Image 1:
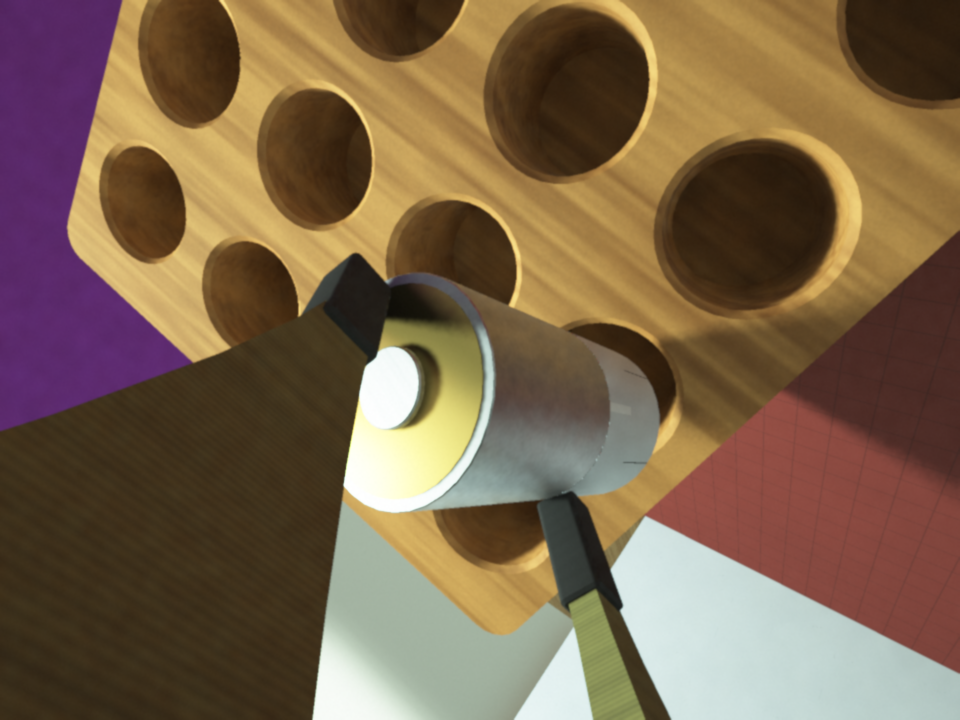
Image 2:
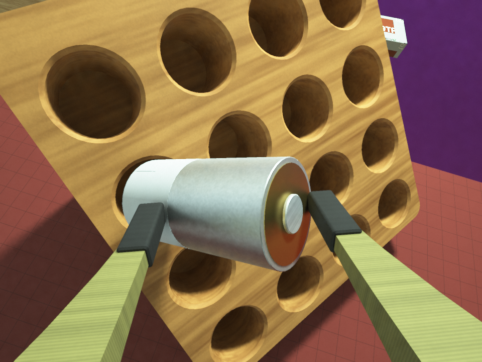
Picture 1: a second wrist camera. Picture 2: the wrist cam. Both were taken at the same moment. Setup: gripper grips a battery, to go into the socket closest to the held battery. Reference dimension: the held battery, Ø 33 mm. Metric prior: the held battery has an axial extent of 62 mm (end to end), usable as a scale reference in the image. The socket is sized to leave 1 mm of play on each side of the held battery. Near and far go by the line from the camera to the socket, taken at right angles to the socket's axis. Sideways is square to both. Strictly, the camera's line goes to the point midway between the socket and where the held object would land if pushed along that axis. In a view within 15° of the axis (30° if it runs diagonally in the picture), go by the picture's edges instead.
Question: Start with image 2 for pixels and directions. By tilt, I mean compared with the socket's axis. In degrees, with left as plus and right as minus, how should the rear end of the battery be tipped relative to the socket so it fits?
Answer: +27°
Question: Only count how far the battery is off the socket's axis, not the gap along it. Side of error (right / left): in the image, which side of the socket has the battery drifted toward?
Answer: Left
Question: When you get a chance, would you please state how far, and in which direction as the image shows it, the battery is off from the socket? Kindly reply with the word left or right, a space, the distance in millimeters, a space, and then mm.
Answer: left 1.4 mm
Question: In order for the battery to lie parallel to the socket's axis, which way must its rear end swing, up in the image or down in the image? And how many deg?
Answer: 4° down
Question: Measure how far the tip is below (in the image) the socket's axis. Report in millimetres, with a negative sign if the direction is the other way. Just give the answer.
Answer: -1.6
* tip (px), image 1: (586, 419)
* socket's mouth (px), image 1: (600, 394)
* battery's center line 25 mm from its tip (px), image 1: (529, 410)
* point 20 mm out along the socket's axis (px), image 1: (584, 423)
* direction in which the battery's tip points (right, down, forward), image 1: [0.59, 0.16, 0.79]
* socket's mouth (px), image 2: (156, 196)
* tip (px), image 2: (158, 199)
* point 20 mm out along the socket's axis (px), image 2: (165, 206)
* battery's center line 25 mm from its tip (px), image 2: (201, 203)
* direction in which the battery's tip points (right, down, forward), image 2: [-0.81, -0.03, 0.59]
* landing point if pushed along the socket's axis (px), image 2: (153, 193)
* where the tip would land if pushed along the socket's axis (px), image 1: (597, 401)
